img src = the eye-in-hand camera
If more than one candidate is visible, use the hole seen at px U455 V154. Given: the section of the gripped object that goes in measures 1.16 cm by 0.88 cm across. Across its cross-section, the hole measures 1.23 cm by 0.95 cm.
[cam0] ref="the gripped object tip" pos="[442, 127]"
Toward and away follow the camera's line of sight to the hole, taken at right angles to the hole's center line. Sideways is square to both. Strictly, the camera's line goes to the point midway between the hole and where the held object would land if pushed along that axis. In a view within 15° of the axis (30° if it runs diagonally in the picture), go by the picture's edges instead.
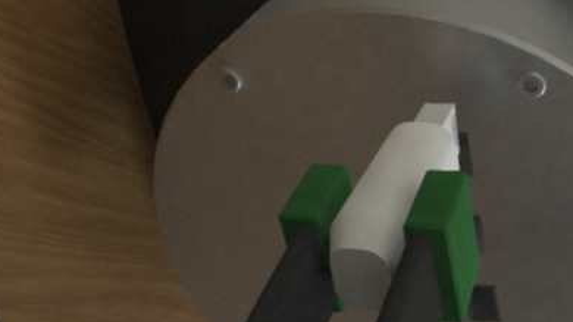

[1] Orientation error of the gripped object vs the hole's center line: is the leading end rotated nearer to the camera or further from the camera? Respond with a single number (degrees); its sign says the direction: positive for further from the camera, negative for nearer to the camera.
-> 4
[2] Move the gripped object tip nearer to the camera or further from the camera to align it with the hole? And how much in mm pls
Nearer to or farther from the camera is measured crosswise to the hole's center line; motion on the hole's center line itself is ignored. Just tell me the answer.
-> further, 12.2 mm
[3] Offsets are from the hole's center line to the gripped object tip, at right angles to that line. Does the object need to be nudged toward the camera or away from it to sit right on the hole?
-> Away from it
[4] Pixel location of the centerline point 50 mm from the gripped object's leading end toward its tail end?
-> [373, 259]
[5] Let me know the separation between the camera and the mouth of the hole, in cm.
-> 19.2 cm
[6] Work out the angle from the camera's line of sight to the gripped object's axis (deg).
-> 30°
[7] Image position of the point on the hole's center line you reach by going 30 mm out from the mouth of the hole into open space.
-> [426, 233]
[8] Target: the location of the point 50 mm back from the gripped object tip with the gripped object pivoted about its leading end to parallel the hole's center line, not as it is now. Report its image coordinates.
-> [378, 279]
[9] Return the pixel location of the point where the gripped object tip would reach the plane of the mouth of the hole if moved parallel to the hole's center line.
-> [451, 106]
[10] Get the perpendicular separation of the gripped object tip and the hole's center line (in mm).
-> 13.3 mm
